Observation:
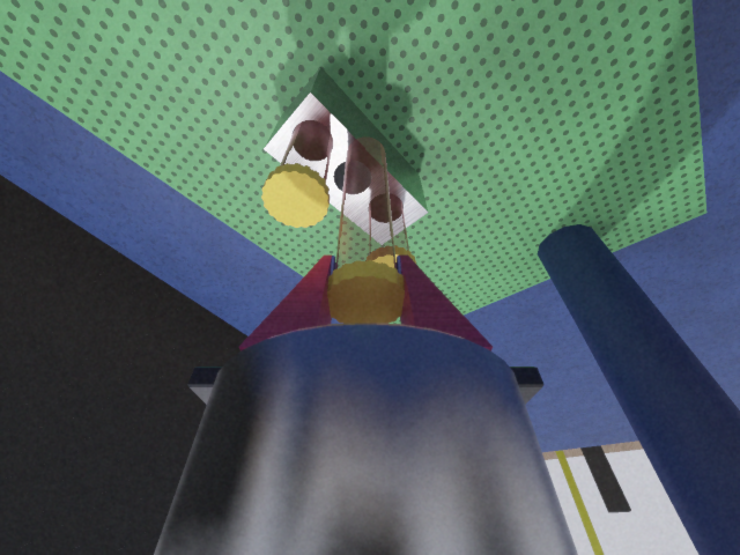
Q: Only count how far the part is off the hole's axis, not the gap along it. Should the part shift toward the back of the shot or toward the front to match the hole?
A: Toward the back
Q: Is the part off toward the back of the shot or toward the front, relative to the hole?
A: Toward the front
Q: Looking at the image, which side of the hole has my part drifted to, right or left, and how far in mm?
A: Right, 8.7 mm
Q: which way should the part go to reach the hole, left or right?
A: left
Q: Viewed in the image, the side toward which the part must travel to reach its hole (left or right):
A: Left
